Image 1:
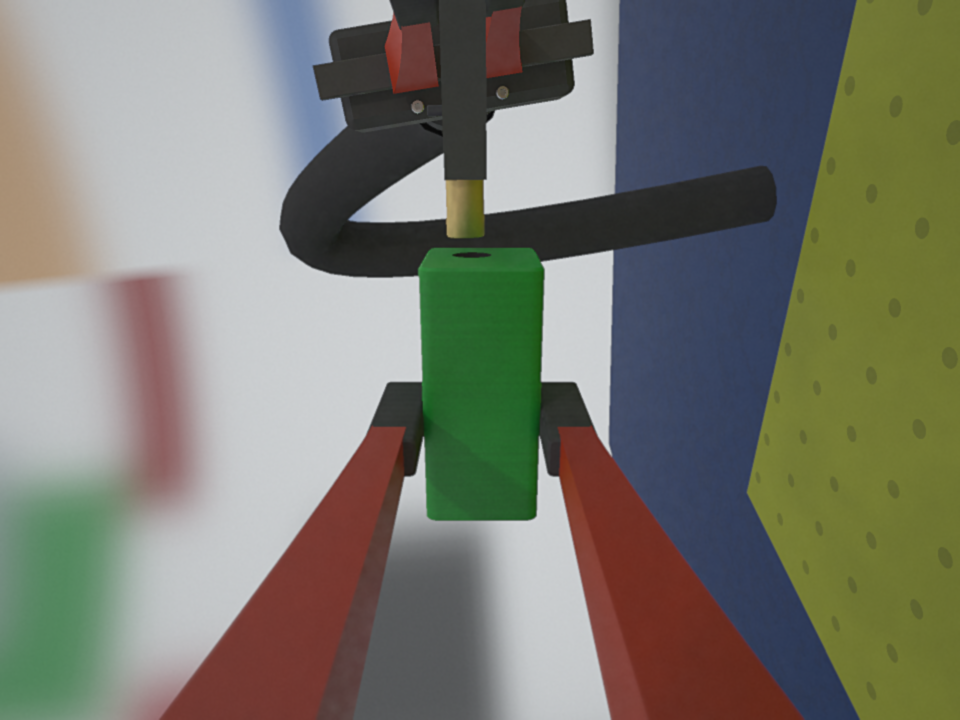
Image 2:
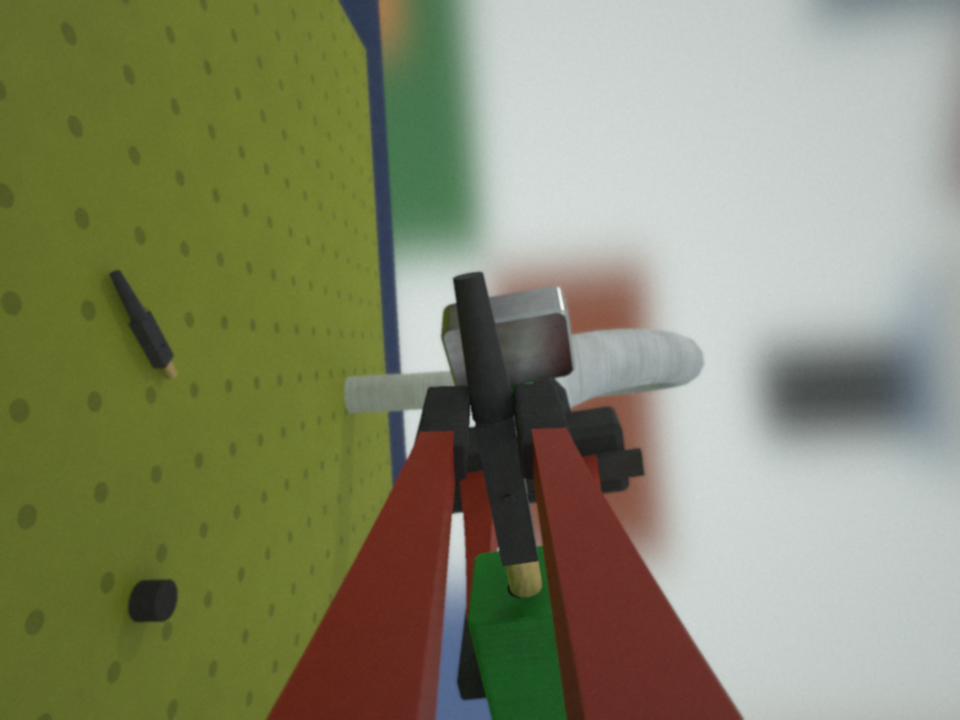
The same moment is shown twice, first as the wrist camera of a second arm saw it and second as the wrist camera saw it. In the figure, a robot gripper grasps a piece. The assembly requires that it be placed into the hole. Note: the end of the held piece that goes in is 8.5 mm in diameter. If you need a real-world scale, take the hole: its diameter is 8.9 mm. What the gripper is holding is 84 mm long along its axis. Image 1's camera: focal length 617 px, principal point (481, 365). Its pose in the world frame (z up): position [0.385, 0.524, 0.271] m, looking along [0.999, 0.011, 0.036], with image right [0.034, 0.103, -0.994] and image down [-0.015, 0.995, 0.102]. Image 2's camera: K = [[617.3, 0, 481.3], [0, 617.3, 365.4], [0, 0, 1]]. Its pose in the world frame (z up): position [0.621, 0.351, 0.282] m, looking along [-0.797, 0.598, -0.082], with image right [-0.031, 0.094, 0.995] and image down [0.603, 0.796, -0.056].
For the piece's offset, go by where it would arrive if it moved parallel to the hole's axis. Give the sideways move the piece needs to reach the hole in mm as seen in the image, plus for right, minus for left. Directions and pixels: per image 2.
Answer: -1 mm

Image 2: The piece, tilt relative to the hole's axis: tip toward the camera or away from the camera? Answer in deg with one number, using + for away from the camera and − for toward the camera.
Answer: -0.1

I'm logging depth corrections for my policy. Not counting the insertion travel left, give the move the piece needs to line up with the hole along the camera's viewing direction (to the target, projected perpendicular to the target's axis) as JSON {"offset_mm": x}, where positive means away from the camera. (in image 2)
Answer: {"offset_mm": 5}

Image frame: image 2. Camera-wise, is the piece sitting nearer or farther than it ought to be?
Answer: nearer

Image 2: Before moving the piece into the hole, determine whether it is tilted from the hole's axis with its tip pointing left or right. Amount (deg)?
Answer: 0.6° left
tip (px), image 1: (465, 235)
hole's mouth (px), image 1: (471, 254)
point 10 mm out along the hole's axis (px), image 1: (471, 208)
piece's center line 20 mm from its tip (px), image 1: (464, 142)
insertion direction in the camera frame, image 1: [0.00, 0.95, 0.32]
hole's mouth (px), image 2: (523, 586)
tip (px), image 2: (526, 587)
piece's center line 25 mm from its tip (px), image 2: (510, 505)
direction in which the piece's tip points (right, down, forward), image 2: [0.18, 0.93, 0.31]
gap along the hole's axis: 4 mm
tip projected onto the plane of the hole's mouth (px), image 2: (528, 598)
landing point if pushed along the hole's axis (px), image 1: (465, 251)

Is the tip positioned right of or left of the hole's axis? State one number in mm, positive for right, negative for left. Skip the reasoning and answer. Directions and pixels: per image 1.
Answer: -1
